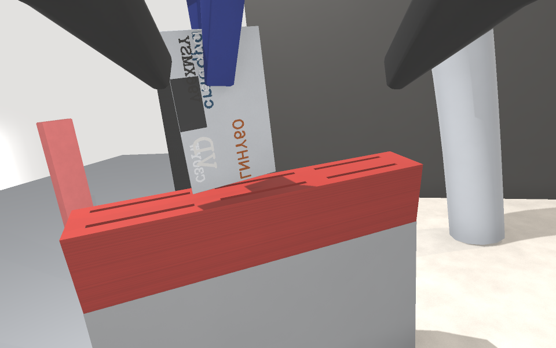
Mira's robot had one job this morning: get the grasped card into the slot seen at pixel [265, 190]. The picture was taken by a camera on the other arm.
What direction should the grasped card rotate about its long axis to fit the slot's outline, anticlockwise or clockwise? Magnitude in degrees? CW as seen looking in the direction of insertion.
Clockwise, 8°
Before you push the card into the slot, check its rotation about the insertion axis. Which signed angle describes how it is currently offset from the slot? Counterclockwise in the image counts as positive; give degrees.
+8°
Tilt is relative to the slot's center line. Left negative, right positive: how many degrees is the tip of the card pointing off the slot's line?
3°
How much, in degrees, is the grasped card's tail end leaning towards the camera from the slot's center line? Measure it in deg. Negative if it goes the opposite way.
-4
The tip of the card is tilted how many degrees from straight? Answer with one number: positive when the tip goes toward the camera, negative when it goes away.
+4°
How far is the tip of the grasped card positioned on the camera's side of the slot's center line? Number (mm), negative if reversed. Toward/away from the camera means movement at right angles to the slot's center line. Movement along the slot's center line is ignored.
0.7
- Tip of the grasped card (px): [236, 182]
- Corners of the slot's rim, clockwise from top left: [220, 198], [305, 181], [307, 182], [221, 200]
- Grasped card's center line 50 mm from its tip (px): [223, 98]
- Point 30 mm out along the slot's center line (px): [262, 143]
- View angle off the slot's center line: 66°
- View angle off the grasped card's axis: 72°
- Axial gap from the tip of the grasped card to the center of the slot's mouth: 7.3 mm
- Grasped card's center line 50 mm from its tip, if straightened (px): [228, 98]
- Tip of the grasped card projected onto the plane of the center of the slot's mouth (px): [237, 193]
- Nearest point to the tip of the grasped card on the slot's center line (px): [264, 179]
